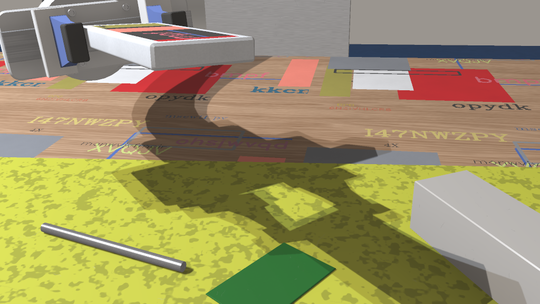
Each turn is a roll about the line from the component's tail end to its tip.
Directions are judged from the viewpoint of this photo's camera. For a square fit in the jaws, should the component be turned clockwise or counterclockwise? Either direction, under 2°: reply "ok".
Counterclockwise
